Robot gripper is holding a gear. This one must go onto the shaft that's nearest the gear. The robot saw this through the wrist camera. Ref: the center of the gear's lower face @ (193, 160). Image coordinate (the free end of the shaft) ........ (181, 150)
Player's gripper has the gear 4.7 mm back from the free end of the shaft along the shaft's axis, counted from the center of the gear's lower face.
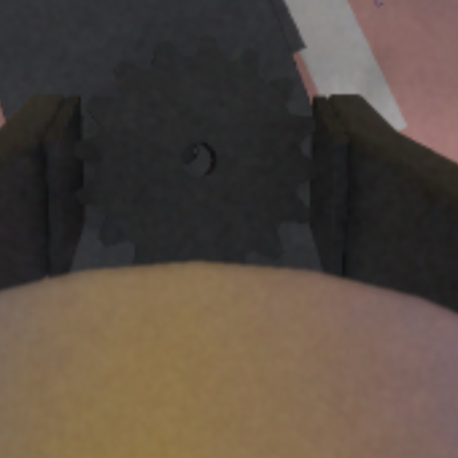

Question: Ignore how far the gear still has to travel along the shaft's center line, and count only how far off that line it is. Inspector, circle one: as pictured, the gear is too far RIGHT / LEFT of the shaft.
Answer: Right

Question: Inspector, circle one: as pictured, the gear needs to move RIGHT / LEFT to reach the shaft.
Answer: Left

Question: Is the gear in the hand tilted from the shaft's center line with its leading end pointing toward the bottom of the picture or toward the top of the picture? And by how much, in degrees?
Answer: 1 degree down
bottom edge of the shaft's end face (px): (181, 164)
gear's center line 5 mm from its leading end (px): (196, 160)
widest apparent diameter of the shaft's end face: 29 px
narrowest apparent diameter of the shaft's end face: 28 px
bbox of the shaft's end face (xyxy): [167, 135, 195, 164]
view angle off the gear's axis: 5 degrees
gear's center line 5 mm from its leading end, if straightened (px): (193, 160)
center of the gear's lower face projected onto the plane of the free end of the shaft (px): (193, 160)
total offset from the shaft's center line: 2.8 mm
